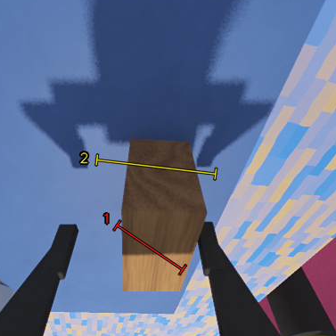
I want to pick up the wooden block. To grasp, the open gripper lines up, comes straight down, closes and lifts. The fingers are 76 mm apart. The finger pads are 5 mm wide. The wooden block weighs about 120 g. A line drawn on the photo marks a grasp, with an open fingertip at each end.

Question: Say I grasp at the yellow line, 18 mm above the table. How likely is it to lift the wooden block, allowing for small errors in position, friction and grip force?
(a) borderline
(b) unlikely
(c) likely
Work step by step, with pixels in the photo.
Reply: Open fingertips: (96, 159) and (215, 173)
Way in: clear.
The fingers overlap it by 43 mm from their tips.
Width at the pads: 40 mm
Once gripped, the pads press on it about 5° from head-on.
Weight: about 120 g
Center of mass: (156, 217), 34 mm horizontally from the middle of where it's gripped
The pads can hold that.
Answer: c
